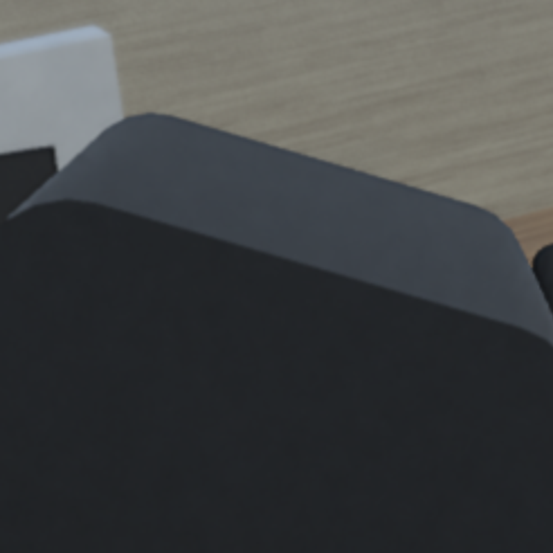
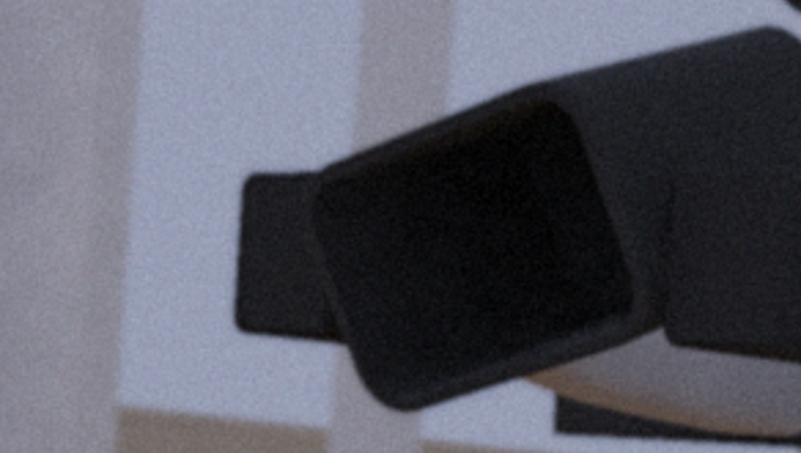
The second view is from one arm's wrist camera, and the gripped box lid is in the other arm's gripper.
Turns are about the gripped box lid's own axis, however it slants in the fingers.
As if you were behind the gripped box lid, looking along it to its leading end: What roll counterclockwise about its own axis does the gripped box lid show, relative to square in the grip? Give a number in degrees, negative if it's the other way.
-17

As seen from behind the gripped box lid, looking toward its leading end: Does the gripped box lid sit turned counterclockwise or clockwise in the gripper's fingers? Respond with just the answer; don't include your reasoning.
clockwise

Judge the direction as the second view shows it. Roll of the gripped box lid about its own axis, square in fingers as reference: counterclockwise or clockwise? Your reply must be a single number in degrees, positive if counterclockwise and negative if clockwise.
17

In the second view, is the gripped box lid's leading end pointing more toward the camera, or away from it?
toward

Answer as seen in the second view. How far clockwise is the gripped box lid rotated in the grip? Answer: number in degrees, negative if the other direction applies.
-17
